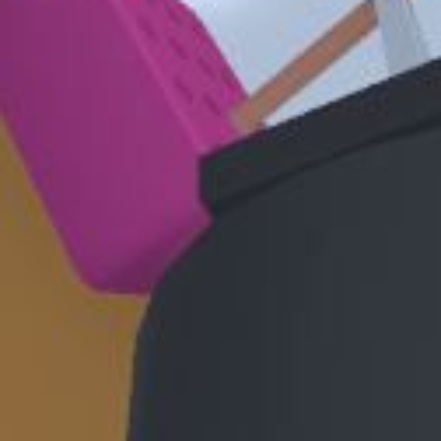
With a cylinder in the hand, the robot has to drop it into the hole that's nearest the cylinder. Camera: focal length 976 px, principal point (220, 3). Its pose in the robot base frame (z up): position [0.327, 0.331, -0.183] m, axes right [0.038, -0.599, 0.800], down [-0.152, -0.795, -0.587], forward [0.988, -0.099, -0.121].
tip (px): (237, 124)
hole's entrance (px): (222, 155)
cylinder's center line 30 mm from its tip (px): (343, 36)
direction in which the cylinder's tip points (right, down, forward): [-0.75, 0.64, 0.15]
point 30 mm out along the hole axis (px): (335, 75)
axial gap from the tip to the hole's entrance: 6.3 mm
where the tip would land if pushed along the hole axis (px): (214, 141)
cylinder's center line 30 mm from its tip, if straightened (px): (349, 44)
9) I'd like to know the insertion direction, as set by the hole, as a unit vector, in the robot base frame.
[0.00, 0.00, -1.00]
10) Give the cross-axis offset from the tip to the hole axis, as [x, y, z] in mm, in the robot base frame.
[-2.2, -3.3, 0.0]
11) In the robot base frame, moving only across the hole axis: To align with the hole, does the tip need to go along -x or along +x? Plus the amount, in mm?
Can't tell exactly from this view: probably between 9.0 mm -x and 2.0 mm +x. A closer look or another angle would help.
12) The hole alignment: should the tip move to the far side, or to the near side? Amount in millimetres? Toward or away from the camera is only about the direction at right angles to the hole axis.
Hard to tell from this view: probably between 4.0 mm to the near side and 12.0 mm to the far side. A closer look or another angle would help.
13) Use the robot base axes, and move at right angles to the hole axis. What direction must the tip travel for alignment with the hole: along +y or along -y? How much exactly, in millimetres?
-y, 3.3 mm
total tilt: 5 deg
